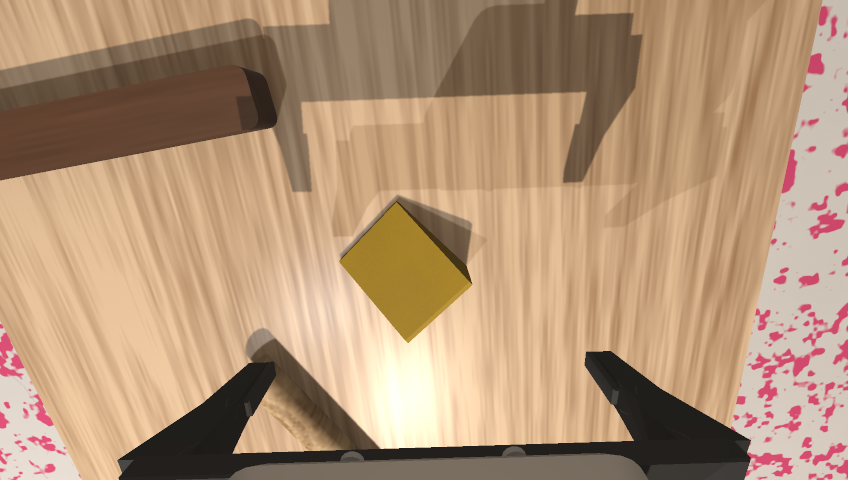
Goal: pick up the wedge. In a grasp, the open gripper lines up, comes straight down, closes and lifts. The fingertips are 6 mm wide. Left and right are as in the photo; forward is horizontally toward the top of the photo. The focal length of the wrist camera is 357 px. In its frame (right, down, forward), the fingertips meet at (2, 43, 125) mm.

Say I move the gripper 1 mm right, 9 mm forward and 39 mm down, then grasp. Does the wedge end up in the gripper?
No

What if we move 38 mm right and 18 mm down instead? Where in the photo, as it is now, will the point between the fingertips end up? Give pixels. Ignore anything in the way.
(523, 333)

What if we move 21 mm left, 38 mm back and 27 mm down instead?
(382, 396)
